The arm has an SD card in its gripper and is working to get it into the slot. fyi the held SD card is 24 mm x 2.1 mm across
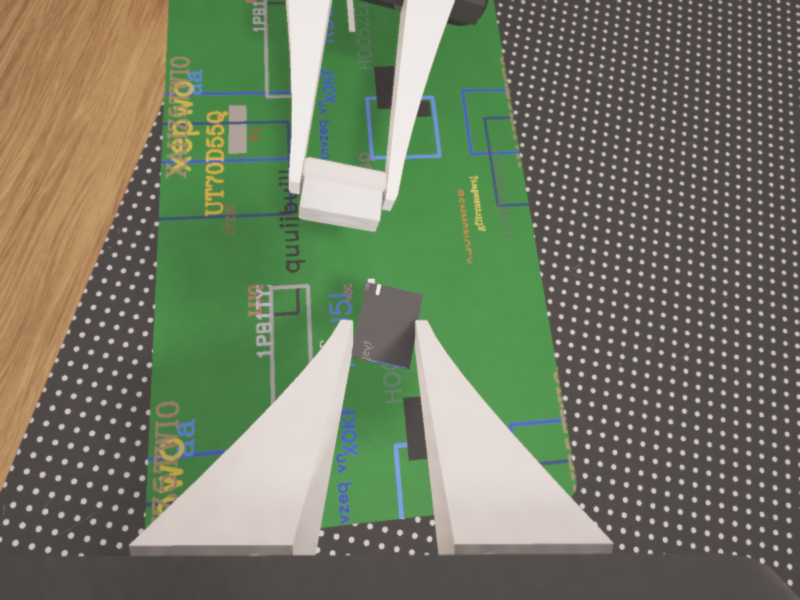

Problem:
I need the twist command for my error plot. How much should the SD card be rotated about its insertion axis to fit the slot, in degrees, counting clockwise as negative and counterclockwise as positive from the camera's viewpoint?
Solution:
-4°
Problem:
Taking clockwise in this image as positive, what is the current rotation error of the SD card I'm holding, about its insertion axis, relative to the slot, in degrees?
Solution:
-4°
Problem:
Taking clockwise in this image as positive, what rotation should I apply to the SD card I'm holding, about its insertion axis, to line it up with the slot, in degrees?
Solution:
+4°
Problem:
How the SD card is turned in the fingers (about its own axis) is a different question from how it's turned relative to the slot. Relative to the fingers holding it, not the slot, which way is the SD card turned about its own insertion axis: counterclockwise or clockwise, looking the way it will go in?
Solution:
Clockwise
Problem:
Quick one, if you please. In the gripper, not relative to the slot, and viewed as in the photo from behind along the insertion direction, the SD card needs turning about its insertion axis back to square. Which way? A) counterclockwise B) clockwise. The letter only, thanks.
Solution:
A
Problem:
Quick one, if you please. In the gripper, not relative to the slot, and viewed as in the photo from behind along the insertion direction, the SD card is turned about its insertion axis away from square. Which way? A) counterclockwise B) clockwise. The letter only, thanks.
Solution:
B
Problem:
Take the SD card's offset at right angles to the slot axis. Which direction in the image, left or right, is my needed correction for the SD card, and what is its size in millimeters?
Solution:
Left, 26.9 mm
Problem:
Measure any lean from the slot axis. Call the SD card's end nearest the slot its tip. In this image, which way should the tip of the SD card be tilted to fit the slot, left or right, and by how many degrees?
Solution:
Left, 6 degrees
